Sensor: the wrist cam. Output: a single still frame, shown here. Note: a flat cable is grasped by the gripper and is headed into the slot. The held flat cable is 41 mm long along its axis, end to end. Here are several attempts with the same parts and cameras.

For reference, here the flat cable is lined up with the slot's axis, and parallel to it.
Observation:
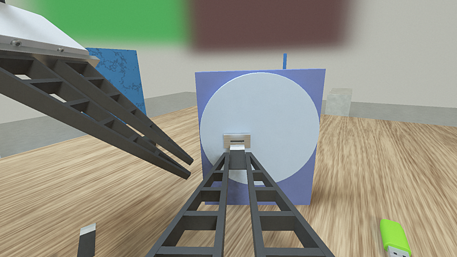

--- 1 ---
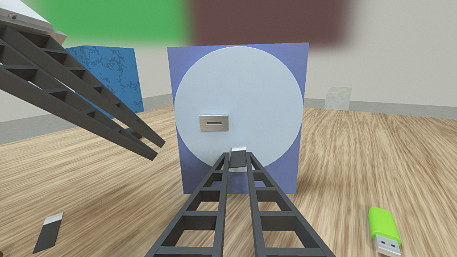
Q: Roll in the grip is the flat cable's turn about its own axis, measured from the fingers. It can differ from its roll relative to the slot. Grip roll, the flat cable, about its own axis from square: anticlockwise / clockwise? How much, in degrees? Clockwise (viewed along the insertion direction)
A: anticlockwise, 7°
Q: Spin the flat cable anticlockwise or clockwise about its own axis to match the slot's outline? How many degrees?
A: clockwise, 7°
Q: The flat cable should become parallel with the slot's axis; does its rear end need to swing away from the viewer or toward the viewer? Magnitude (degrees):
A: away, 4°
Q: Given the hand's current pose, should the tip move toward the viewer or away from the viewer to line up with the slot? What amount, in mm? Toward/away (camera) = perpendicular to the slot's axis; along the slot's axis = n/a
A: toward, 18.5 mm
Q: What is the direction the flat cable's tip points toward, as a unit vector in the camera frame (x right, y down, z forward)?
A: [0.09, -0.23, 0.97]
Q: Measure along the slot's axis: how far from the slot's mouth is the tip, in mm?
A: Hard to tell from this far: roughly 0 to 15 mm. A closer look would help.

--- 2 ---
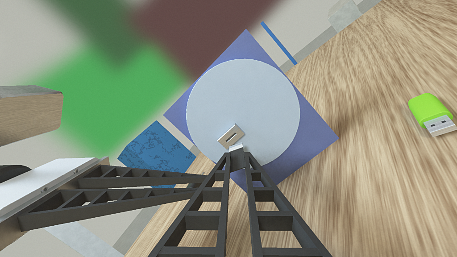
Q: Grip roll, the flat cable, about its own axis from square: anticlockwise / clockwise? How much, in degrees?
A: anticlockwise, 20°
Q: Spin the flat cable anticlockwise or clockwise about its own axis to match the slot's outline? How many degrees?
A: anticlockwise, 22°
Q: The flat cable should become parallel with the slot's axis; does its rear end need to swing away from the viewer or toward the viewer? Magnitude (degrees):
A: toward, 2°
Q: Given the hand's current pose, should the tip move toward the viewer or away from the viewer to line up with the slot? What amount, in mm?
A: away, 1.2 mm
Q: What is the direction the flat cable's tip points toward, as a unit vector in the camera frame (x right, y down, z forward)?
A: [0.01, -0.32, 0.95]
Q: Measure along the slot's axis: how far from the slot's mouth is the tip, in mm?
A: Hard to tell from this far: roughly 18 to 38 mm. A closer look would help.

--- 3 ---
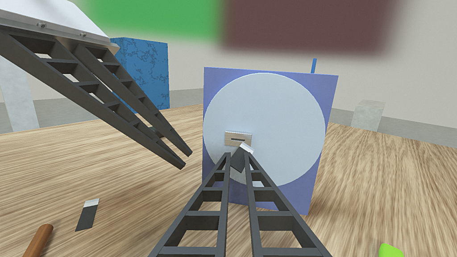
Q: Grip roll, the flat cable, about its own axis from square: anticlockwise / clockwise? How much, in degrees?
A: clockwise, 30°
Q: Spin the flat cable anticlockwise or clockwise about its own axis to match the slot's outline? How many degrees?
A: anticlockwise, 25°
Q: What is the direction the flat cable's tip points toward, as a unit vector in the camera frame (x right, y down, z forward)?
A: [0.33, -0.27, 0.90]
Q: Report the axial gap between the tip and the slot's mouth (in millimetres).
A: 8.9 mm

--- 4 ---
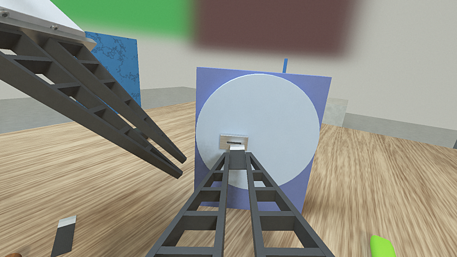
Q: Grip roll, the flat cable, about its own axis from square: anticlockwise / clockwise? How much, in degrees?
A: 0°
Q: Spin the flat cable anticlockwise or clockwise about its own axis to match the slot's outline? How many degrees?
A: clockwise, 6°
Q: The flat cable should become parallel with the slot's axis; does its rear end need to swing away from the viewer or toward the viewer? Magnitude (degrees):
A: 0°
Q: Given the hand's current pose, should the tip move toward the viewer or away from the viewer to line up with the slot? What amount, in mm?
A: toward, 1.1 mm
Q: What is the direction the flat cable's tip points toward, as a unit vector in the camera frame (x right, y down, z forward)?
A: [0.03, -0.30, 0.95]
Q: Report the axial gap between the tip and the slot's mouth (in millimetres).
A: 2.3 mm
